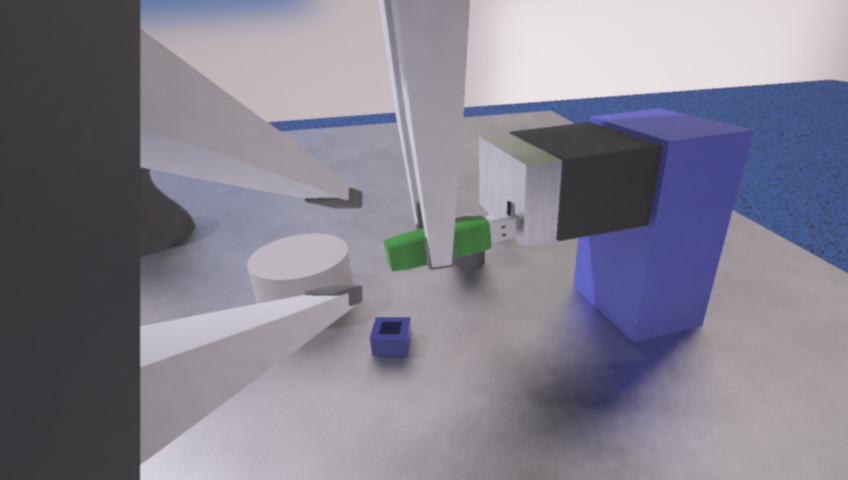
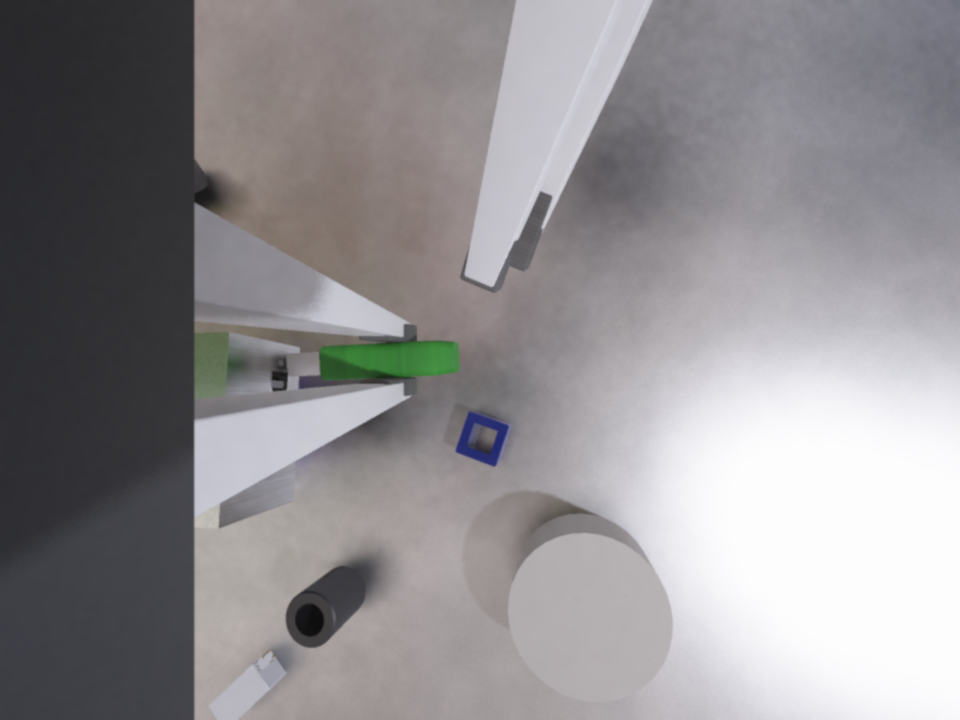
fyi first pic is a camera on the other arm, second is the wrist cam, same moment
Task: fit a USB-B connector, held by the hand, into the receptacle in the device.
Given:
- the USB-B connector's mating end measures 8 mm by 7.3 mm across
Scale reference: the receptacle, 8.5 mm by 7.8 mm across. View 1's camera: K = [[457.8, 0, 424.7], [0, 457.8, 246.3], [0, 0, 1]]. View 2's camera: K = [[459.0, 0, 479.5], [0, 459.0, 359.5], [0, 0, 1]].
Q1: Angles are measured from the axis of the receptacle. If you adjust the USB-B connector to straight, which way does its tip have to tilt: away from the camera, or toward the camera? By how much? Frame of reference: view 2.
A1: Away from the camera, 4 degrees
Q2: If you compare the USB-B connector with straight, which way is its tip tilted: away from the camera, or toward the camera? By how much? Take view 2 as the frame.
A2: Toward the camera, 4 degrees
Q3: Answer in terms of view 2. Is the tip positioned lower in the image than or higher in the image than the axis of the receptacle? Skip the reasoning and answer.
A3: Higher
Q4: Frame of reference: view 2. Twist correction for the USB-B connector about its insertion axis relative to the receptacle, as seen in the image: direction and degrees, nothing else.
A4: clockwise 5°
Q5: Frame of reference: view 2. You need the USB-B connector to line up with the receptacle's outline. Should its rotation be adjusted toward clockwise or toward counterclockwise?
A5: It should be adjusted toward clockwise.
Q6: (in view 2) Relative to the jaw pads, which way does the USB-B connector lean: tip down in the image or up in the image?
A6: Down
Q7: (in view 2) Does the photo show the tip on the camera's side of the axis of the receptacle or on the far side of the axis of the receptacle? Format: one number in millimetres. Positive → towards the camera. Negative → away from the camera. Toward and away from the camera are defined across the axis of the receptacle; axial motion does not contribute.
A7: -4.2
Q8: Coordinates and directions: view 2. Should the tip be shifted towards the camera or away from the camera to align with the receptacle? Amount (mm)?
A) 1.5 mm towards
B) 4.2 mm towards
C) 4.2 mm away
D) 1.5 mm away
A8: B
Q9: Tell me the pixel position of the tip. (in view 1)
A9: (512, 225)
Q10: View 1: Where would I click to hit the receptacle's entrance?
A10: (510, 210)
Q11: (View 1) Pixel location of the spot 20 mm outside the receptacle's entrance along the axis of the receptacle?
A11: (466, 217)
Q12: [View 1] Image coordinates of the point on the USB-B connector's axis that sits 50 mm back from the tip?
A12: (397, 253)
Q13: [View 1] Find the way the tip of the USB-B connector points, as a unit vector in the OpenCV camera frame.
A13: [0.95, -0.23, 0.20]
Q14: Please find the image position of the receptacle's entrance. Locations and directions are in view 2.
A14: (279, 384)
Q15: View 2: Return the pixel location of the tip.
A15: (292, 365)
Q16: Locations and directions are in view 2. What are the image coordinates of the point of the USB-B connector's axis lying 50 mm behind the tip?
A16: (444, 357)
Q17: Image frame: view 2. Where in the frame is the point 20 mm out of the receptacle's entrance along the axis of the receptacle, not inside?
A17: (338, 383)
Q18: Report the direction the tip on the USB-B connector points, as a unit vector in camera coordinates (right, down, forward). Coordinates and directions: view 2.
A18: [-0.99, 0.05, 0.10]
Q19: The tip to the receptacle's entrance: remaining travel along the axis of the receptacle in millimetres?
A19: 1.8 mm
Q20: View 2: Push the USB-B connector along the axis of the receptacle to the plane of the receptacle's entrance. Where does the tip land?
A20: (287, 365)
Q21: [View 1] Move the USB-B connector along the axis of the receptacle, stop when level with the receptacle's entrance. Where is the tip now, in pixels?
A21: (516, 224)
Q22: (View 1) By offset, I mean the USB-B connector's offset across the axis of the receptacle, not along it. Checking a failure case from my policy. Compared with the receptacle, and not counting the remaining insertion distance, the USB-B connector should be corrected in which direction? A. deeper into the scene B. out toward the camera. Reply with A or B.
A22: A
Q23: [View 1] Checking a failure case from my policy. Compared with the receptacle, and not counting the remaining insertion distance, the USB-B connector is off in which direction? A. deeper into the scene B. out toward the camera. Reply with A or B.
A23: B
